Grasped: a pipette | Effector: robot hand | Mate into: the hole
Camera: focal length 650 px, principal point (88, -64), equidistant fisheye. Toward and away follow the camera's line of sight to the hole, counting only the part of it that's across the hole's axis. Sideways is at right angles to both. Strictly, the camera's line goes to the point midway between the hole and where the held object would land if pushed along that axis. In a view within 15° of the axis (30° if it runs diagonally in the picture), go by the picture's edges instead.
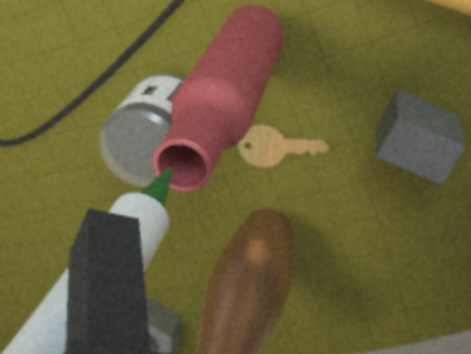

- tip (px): (169, 170)
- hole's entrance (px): (181, 166)
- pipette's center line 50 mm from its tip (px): (103, 275)
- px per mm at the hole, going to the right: 3.3
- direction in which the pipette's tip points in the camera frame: [0.40, -0.18, 0.90]
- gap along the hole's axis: 6.6 mm
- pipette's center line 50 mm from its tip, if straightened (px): (103, 275)
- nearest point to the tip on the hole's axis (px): (175, 177)
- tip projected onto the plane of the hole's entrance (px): (175, 159)
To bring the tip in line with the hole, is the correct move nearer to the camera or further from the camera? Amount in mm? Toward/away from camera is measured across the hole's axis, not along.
further, 1.0 mm
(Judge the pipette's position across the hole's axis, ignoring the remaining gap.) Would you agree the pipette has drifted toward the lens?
Yes
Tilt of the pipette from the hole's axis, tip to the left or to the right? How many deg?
0°
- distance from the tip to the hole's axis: 2.7 mm
